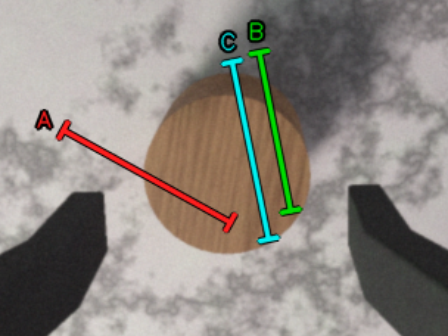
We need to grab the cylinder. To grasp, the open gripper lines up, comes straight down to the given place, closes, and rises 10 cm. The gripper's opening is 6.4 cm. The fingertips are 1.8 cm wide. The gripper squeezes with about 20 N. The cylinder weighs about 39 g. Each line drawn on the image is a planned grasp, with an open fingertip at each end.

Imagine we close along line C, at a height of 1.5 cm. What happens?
It's held firmly, and lifts cleanly.
